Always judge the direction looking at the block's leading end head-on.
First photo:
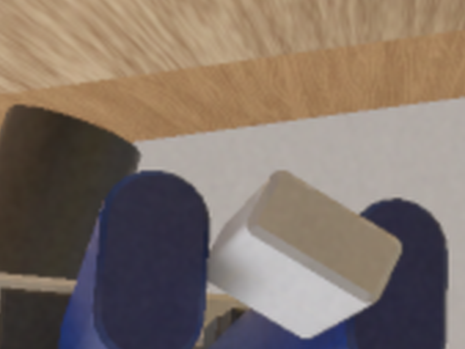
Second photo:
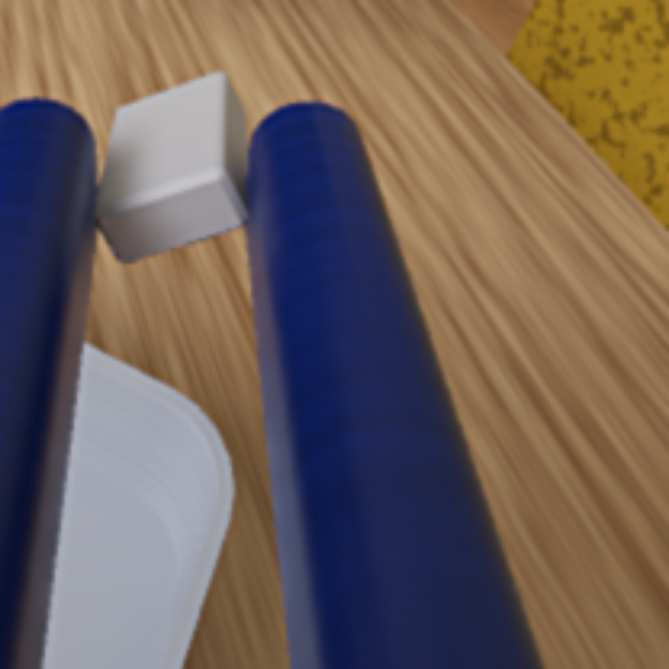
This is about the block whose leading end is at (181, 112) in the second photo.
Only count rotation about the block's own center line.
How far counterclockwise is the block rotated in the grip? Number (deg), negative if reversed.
-25
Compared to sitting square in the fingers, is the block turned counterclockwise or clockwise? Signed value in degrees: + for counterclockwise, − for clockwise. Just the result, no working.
-25
